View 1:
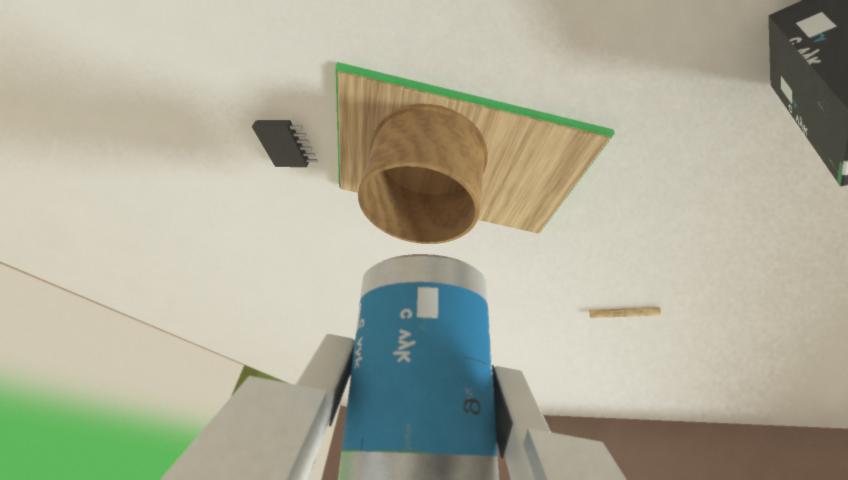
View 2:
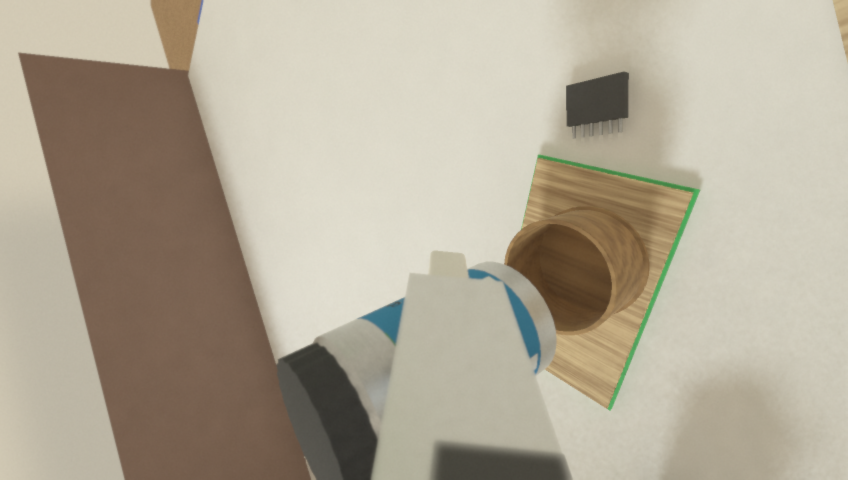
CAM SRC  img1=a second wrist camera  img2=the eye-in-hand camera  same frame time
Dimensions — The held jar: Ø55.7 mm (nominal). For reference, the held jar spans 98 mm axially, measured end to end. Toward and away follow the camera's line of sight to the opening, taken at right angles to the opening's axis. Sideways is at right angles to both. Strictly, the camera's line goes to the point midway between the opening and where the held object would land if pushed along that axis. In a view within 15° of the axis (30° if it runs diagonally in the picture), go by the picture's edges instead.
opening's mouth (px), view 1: (418, 208)
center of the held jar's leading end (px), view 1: (424, 280)
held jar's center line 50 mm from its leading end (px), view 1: (420, 399)
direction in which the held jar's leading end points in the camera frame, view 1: [0.03, -0.86, 0.50]
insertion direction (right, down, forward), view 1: [0.15, -0.81, 0.57]
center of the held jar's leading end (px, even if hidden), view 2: (505, 316)
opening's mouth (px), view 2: (553, 278)
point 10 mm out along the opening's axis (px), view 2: (544, 283)
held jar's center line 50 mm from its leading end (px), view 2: (423, 366)
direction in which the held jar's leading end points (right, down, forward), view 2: [0.78, -0.28, 0.57]
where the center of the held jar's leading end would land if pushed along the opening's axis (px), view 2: (548, 292)
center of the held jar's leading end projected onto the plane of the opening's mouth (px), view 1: (435, 213)

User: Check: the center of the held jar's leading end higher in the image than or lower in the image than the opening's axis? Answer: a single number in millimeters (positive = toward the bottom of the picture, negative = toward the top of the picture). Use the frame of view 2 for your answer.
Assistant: +5

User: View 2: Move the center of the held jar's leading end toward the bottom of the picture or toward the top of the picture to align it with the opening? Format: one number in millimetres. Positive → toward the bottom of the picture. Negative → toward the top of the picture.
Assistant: -5

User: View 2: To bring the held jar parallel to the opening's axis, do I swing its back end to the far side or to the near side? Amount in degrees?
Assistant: near side, 8.1°

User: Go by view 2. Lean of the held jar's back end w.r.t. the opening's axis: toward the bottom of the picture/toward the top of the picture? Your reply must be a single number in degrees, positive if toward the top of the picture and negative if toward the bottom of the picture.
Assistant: -1.8

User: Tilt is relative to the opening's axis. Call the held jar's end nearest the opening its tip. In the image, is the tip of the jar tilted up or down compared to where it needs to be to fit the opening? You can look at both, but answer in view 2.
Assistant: up

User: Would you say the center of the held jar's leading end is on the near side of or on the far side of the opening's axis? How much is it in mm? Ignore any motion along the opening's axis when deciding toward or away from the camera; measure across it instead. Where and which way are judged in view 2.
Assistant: far side, 8 mm
